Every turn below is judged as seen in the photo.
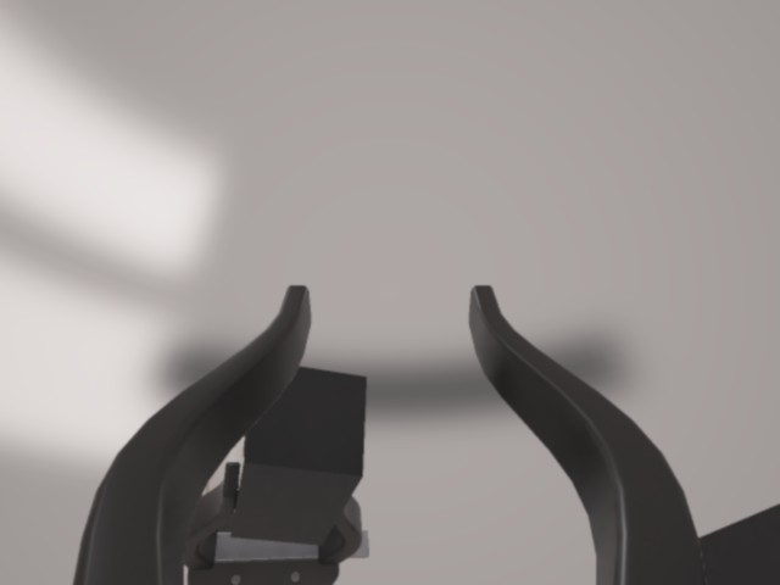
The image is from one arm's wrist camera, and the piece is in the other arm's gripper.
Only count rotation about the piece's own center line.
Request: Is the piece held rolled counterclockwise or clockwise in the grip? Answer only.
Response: Clockwise

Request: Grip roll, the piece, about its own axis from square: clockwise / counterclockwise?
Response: Clockwise
